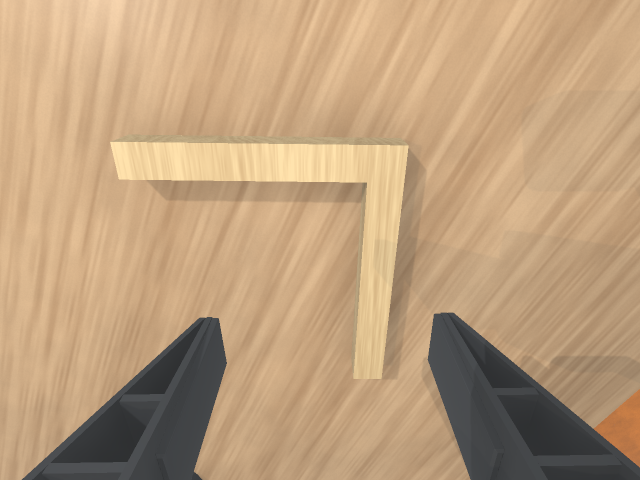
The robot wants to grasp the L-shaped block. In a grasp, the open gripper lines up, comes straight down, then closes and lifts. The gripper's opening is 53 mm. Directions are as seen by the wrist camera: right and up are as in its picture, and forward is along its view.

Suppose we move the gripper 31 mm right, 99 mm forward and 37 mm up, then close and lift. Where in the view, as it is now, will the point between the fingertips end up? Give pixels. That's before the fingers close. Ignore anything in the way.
(383, 217)

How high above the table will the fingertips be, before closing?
10 mm

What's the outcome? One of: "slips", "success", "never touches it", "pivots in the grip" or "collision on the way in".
success
